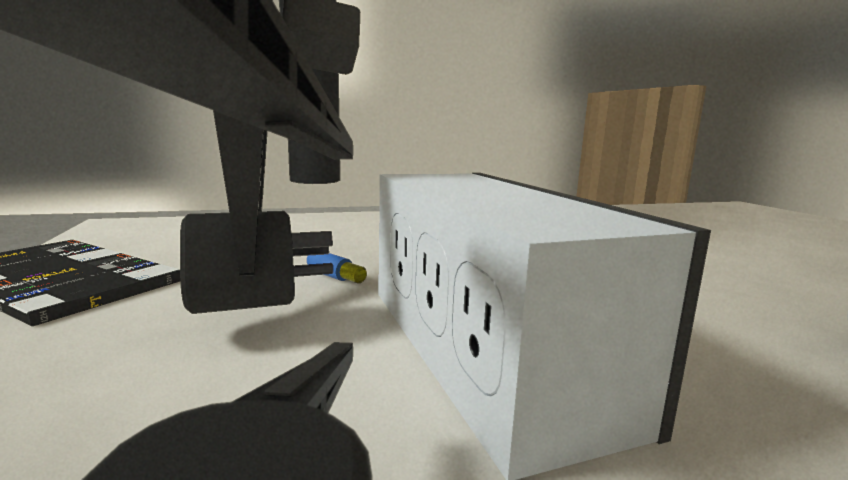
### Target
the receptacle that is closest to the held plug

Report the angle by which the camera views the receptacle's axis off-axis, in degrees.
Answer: 73.4
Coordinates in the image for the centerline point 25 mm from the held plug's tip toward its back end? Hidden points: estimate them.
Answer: (268, 258)
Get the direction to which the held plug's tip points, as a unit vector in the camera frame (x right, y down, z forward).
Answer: [0.94, -0.05, 0.34]
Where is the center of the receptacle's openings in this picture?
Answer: (400, 255)
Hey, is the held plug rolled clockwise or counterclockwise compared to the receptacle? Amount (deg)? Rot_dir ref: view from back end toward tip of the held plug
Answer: 31.0° counterclockwise
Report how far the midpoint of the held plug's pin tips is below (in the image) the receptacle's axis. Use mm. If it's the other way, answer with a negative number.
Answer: -2.2
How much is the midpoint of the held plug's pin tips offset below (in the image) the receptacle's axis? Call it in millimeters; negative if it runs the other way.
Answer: -2.2
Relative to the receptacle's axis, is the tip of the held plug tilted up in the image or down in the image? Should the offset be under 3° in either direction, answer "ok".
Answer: ok
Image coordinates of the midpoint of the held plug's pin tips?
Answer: (331, 254)
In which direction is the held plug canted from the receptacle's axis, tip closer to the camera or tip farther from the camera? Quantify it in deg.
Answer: 0.0°
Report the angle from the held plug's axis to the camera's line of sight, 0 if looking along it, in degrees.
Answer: 81.9
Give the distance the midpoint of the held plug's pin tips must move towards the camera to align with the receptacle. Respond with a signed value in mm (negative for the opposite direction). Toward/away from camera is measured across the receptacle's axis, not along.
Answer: 11.8
